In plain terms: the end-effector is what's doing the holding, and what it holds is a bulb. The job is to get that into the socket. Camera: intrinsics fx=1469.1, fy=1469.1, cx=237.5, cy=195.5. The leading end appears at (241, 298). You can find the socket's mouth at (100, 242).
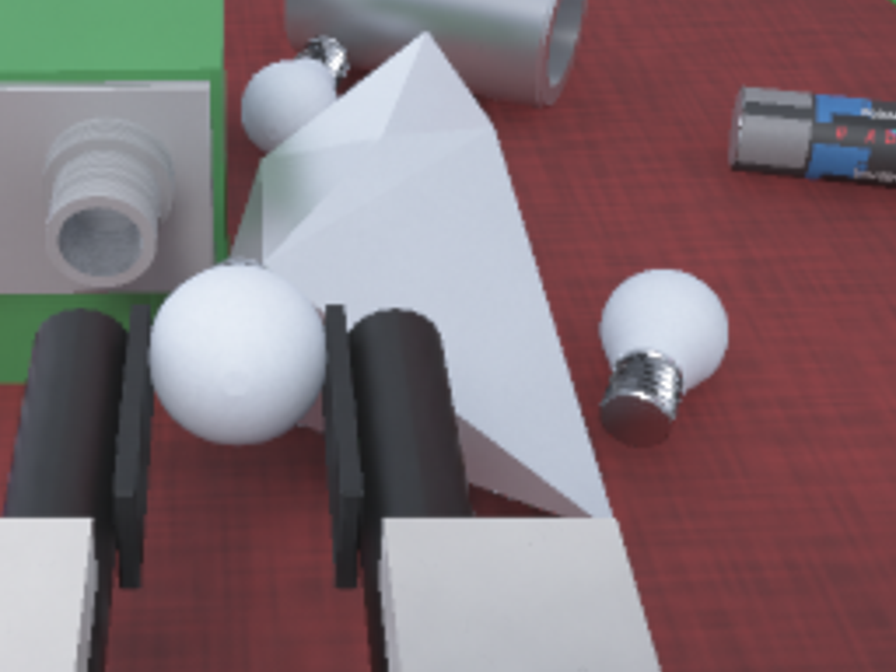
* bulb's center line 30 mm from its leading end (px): (237, 366)
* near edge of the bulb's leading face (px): (245, 257)
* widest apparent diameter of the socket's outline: 86 px
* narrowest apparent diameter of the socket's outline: 69 px
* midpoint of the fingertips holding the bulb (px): (237, 349)
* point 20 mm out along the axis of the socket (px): (89, 325)
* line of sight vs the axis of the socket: 36 deg
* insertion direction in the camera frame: [0.00, -0.55, 0.83]
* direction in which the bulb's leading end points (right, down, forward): [0.02, -0.20, 0.98]
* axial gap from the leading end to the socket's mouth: 20.5 mm
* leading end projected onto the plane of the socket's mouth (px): (241, 214)

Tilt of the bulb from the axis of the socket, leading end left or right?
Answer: right

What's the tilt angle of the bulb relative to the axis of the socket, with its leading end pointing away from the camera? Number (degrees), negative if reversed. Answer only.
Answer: 22

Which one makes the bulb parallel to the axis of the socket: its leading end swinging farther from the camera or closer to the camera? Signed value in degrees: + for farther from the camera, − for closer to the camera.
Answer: -22

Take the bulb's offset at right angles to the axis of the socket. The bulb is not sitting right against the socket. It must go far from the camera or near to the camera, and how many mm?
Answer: Far from the camera, by 6.9 mm.

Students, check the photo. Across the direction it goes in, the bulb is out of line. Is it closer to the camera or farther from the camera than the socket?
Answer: Closer
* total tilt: 22 deg
